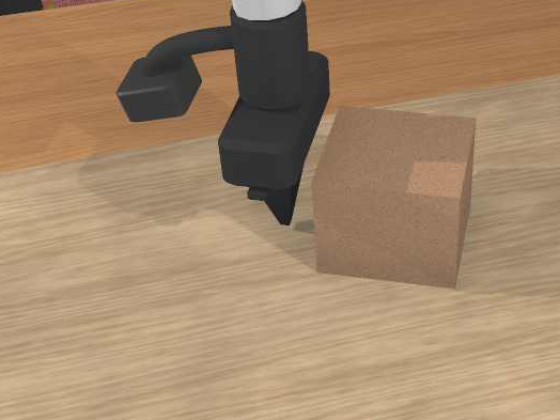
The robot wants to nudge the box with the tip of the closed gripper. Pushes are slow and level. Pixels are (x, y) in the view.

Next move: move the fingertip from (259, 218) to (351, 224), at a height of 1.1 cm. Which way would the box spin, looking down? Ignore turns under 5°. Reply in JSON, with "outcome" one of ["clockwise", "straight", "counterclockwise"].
{"outcome": "straight"}
